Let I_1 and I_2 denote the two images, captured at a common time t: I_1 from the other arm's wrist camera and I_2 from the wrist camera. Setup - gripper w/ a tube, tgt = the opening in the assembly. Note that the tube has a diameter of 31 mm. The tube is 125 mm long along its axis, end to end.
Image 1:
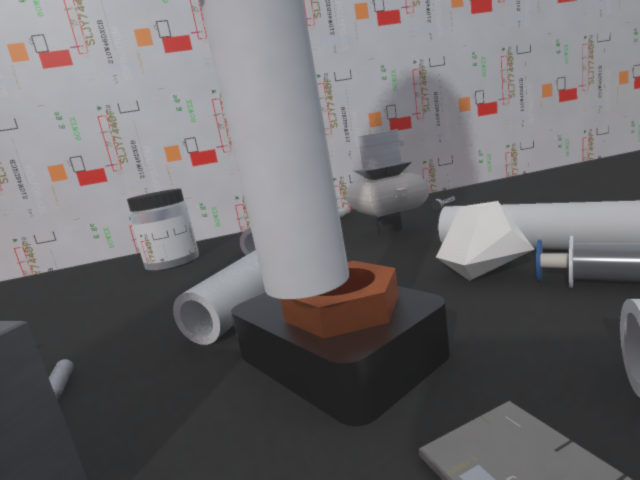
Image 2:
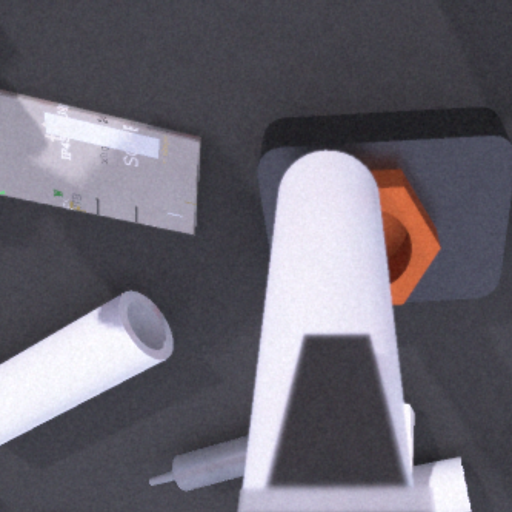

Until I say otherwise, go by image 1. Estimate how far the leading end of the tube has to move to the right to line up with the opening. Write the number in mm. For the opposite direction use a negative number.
12.1
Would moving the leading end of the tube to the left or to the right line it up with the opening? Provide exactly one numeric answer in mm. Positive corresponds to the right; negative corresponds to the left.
12.1
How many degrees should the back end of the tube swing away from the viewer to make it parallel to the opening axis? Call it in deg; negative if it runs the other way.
0.4
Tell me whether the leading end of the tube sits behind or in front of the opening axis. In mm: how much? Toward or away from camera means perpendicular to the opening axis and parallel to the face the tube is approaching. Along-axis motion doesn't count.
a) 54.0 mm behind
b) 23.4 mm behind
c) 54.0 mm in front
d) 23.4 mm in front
d
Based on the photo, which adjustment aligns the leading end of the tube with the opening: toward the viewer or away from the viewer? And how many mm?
Away, 23.4 mm
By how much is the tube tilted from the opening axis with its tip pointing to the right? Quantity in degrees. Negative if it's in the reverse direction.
0.7
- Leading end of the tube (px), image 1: [307, 280]
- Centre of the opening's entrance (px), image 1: [338, 280]
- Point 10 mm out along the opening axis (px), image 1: [334, 258]
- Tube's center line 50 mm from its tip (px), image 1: [279, 141]
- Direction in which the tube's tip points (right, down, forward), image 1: [0.18, 0.95, 0.25]
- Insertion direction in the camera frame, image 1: [0.16, 0.96, 0.24]
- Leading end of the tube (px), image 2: [328, 202]
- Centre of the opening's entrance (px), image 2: [366, 251]
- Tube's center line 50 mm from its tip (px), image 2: [328, 294]
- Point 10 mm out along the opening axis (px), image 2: [367, 267]
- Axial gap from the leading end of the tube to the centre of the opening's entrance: 10.9 mm
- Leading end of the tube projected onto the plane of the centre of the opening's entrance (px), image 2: [329, 186]
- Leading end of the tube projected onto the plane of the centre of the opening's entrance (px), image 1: [312, 307]
